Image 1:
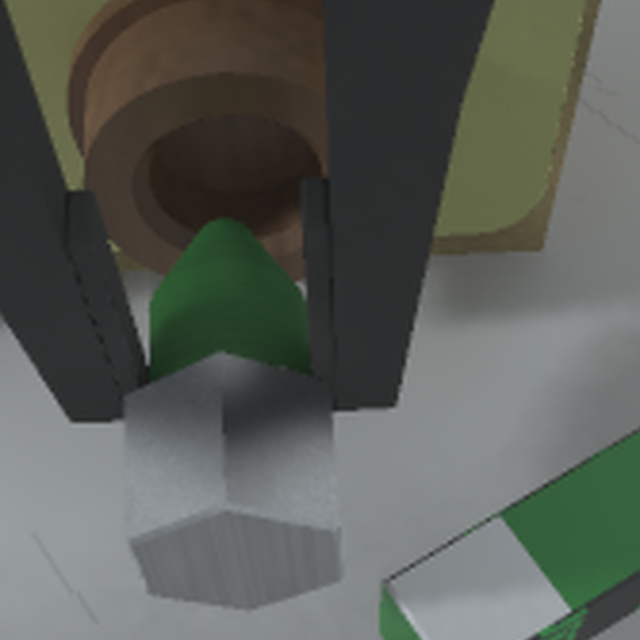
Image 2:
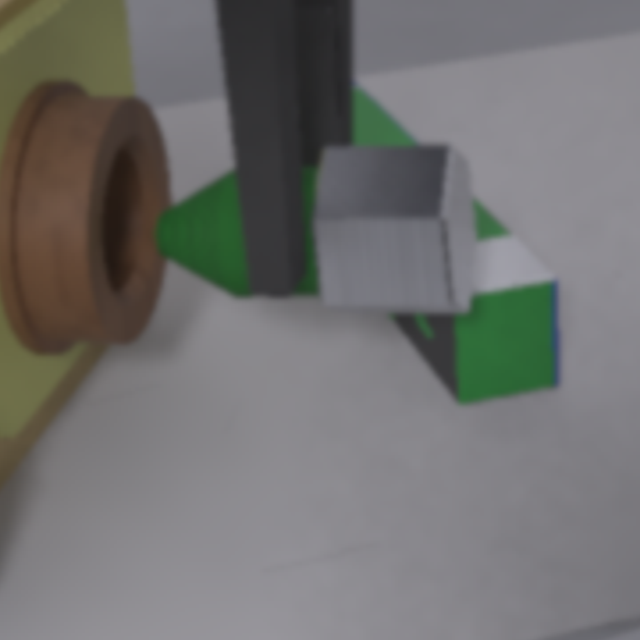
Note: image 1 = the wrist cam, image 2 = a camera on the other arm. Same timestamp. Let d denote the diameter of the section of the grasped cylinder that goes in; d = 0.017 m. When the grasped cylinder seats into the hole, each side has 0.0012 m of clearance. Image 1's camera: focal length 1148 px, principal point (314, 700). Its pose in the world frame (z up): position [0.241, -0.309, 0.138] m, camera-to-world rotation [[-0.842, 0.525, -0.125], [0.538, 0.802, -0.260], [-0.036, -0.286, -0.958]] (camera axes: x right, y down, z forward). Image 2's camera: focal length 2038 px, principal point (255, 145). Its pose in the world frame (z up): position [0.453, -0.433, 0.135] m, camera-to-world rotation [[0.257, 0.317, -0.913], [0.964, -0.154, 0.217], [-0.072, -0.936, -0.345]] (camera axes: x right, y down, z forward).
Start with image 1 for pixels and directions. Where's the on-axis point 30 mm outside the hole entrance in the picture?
(240, 435)
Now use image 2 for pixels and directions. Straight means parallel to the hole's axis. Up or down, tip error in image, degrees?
Down 3°
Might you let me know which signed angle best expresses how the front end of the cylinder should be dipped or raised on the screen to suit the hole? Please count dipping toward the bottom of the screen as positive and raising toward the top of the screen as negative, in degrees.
-3°
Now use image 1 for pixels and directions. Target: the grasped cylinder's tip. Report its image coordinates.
(225, 238)
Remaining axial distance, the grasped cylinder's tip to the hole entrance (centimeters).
0.47 cm
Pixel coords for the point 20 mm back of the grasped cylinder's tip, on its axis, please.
(231, 391)
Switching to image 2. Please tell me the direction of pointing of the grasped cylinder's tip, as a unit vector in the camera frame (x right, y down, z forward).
[-0.96, 0.03, 0.27]
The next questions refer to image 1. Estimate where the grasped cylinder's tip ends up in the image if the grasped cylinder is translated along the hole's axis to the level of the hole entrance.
(224, 203)
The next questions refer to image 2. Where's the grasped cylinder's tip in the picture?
(162, 234)
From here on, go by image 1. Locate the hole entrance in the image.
(236, 195)
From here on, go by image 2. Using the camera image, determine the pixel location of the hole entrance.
(131, 220)
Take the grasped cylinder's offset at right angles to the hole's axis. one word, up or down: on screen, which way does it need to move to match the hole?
up
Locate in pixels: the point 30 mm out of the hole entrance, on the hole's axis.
(349, 229)
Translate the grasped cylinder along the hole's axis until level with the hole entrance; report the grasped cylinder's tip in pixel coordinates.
(129, 232)
